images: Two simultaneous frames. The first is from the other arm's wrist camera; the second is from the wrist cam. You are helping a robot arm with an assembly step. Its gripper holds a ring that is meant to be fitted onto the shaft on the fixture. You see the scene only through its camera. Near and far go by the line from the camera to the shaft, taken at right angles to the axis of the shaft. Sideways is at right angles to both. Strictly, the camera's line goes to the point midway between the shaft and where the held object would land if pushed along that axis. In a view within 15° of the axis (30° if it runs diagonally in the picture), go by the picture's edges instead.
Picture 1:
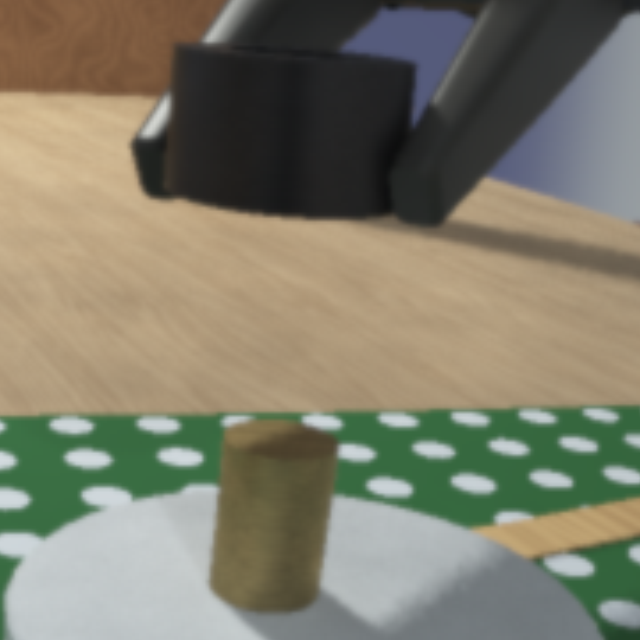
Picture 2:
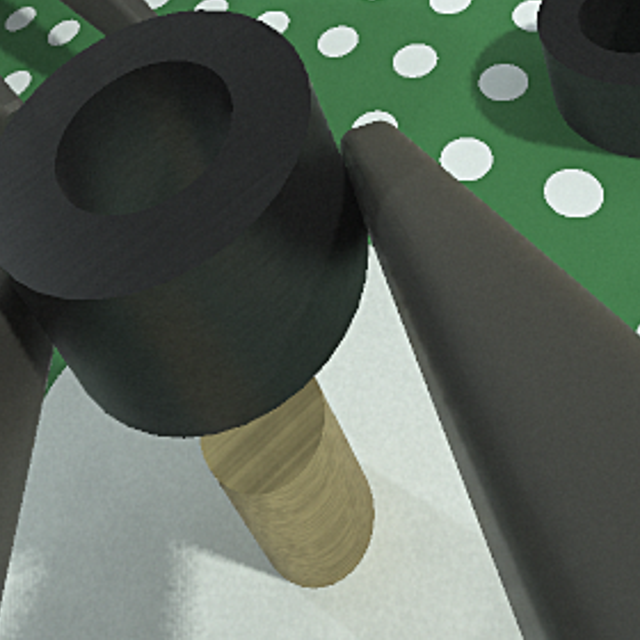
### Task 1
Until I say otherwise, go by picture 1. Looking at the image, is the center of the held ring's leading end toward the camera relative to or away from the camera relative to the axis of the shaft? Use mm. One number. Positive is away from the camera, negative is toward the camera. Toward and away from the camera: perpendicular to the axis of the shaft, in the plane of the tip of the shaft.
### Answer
6
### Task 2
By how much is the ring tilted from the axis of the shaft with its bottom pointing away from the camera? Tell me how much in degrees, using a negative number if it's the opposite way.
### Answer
1.1
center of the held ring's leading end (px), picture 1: (284, 196)
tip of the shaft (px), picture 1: (281, 438)
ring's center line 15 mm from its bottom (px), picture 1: (292, 94)
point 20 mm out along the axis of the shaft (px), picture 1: (295, 309)
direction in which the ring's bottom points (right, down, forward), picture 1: [-0.05, 0.96, 0.29]
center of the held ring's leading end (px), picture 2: (213, 264)
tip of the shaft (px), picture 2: (261, 417)
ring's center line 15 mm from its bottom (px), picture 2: (164, 172)
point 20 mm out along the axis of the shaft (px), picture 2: (210, 329)
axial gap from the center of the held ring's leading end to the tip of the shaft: 35 mm
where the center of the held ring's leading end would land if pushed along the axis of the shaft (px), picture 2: (305, 435)
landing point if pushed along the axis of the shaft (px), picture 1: (261, 423)
